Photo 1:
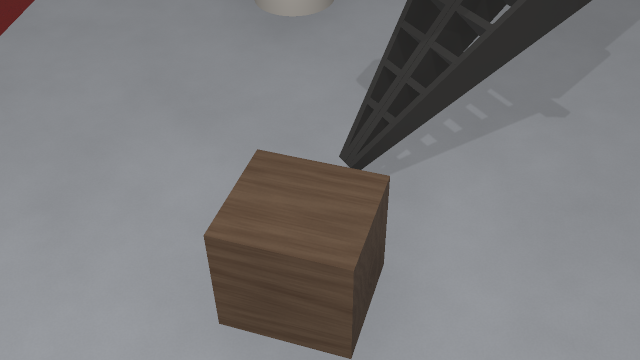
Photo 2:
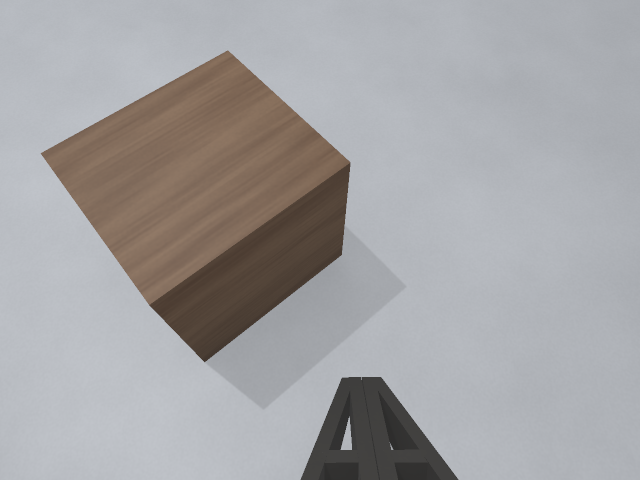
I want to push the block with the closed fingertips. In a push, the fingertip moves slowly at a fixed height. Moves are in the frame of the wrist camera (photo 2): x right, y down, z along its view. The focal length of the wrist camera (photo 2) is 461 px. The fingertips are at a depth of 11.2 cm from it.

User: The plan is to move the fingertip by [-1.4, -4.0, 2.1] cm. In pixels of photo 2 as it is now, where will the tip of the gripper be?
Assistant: [304, 224]

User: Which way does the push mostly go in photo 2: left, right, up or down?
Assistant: up

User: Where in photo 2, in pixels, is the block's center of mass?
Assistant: [215, 212]

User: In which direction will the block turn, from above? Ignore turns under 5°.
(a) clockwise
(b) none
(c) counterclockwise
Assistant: c

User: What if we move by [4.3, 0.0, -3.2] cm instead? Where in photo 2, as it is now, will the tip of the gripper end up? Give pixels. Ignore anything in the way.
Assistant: [627, 446]

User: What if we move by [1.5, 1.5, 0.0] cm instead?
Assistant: [422, 449]
